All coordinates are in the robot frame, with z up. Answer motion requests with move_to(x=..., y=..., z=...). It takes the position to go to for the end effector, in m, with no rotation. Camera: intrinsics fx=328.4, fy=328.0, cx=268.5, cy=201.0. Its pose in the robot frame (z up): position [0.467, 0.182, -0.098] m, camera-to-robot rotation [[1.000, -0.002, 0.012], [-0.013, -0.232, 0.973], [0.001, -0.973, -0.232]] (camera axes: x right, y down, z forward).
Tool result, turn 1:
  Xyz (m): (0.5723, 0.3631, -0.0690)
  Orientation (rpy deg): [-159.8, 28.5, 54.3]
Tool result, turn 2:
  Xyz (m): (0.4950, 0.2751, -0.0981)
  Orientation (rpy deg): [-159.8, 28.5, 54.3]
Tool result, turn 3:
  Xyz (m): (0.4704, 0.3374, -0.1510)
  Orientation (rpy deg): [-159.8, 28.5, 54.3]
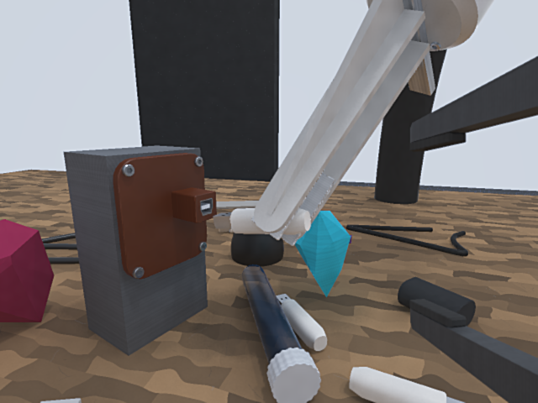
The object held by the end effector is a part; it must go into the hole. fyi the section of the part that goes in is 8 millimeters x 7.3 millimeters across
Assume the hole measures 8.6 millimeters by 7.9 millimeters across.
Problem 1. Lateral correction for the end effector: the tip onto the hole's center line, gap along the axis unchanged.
move_to(x=0.4711, y=0.3384, z=-0.1447)
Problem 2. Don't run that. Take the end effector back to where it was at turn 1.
move_to(x=0.5723, y=0.3631, z=-0.0690)
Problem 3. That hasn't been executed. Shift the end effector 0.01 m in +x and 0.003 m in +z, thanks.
move_to(x=0.4804, y=0.3374, z=-0.1480)
